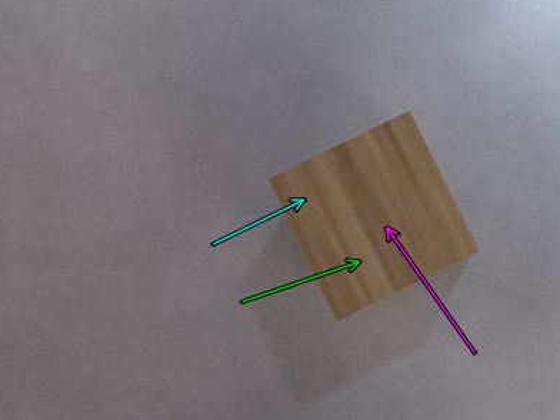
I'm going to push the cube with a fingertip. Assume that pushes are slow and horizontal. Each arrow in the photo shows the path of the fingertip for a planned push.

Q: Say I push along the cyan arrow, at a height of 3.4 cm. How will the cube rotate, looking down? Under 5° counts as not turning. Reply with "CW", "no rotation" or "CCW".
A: CW
